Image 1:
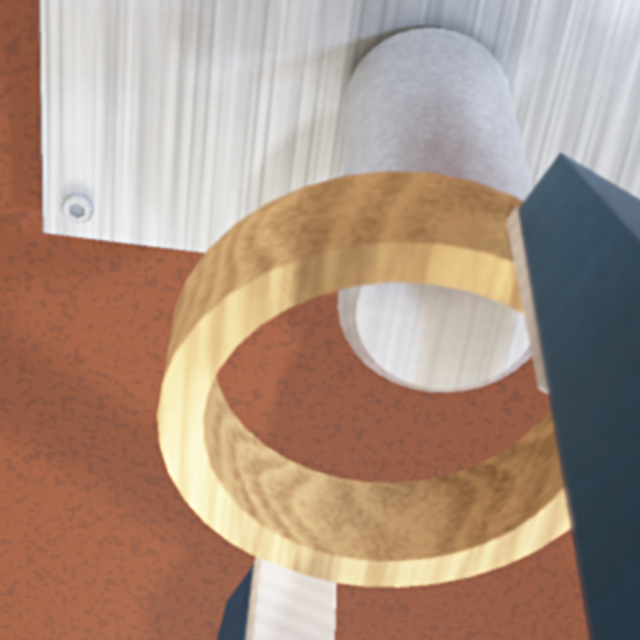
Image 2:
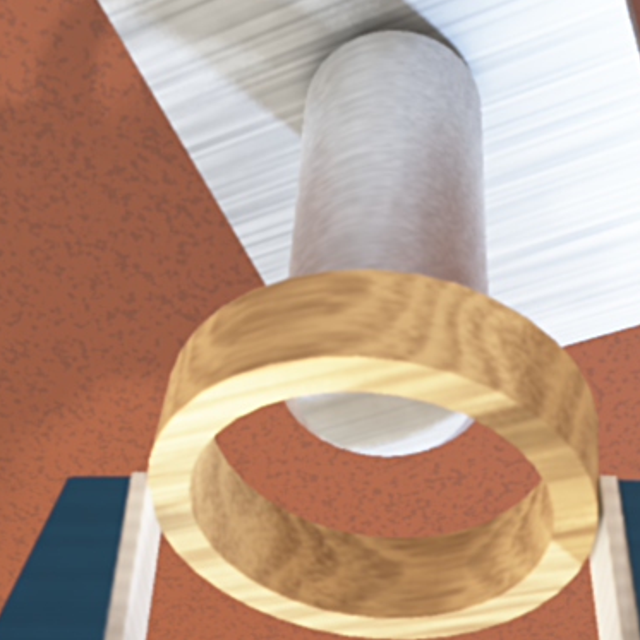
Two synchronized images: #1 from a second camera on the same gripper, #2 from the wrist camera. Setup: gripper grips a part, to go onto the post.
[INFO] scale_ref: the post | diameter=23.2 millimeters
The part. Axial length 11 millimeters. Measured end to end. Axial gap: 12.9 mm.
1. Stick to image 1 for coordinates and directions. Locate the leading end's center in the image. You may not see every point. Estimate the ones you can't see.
(392, 358)
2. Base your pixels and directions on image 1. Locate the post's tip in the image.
(448, 314)
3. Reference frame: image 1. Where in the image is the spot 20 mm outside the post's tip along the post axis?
(459, 434)
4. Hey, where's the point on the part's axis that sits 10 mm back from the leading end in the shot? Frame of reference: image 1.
(395, 432)
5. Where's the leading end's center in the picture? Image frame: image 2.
(381, 432)
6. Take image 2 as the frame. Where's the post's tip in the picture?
(384, 393)
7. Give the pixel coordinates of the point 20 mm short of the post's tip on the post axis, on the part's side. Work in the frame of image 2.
(380, 534)
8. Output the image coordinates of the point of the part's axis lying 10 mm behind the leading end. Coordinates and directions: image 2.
(370, 513)
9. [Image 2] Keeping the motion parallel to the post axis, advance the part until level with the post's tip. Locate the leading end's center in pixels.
(383, 343)
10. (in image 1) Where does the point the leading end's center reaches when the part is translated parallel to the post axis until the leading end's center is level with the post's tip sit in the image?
(390, 286)
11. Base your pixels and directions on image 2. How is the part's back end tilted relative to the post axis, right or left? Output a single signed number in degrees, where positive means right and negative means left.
-4
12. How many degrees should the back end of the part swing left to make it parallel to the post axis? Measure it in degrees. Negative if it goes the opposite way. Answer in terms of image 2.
-4
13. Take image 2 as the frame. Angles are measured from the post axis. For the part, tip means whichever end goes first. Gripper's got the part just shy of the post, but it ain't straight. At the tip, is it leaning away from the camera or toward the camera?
Toward
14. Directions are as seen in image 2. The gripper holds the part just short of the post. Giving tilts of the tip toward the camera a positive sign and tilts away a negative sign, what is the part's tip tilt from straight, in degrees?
+4°
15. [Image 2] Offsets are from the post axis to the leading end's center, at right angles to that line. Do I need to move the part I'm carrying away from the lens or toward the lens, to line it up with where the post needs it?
I need to move it away from the lens.
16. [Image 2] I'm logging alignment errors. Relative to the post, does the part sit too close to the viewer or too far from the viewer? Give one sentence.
It sits too close to the viewer.
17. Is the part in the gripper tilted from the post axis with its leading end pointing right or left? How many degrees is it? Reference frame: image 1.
0°
